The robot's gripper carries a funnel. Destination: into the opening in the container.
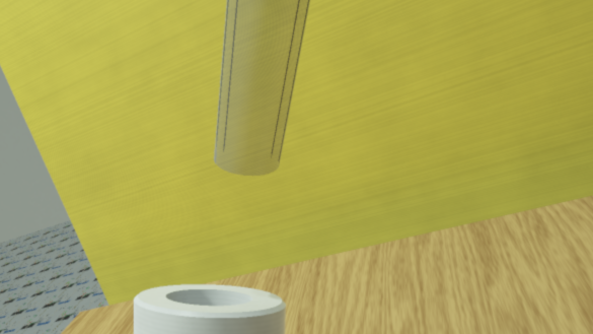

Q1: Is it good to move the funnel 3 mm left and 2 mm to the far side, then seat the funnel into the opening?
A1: No. Swing the funnel's tail end 5 deg left and 27 deg to the far side, pivoting on its tip. Then make that move, and push it straight in.

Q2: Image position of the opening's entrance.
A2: (208, 296)

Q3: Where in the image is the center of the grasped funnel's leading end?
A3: (246, 161)

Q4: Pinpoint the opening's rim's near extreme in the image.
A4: (207, 305)

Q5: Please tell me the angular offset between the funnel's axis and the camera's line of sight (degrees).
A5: 65 deg

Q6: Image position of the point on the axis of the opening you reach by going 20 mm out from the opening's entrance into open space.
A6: (211, 99)

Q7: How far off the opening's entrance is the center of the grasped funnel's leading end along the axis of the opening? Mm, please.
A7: 14 mm

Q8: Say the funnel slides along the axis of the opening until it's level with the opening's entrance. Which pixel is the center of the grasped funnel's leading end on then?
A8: (242, 302)

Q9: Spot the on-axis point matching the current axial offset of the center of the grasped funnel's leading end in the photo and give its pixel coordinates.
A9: (210, 161)
